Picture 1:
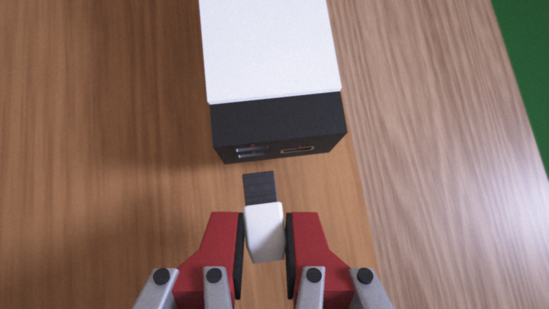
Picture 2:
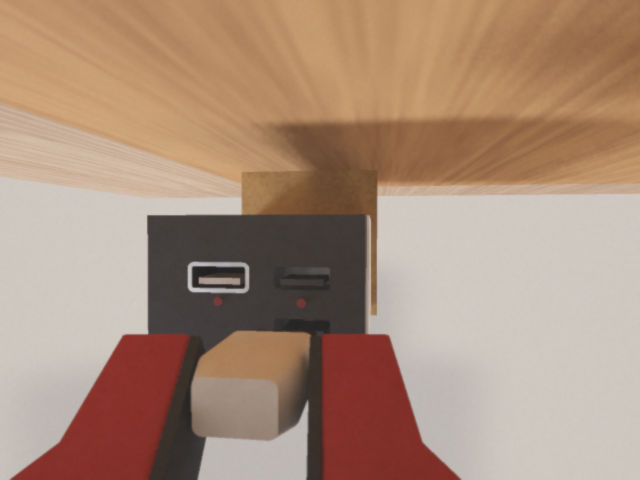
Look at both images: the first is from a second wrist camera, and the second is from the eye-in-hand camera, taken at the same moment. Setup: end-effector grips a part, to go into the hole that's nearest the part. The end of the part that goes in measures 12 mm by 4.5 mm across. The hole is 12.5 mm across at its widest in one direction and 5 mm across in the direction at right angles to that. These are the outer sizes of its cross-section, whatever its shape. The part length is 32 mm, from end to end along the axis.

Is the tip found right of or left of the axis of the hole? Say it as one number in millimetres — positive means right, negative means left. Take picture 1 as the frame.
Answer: 1.2

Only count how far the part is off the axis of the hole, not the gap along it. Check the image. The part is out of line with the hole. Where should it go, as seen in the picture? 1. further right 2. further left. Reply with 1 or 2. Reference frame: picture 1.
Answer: 2

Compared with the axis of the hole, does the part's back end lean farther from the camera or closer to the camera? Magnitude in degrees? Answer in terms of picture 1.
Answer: 1° closer
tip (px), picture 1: (258, 173)
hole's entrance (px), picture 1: (252, 148)
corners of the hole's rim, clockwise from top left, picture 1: (235, 148), (268, 145), (268, 148), (236, 151)
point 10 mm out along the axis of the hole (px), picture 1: (255, 173)
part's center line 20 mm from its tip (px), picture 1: (264, 226)
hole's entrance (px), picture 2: (301, 330)
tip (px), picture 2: (287, 341)
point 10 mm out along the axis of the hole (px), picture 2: (292, 342)
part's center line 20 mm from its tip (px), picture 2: (260, 375)
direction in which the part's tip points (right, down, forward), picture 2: [0.13, -0.03, 0.99]
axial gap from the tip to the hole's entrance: 9.9 mm
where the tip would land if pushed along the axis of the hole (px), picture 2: (296, 330)
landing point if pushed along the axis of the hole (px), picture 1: (255, 148)
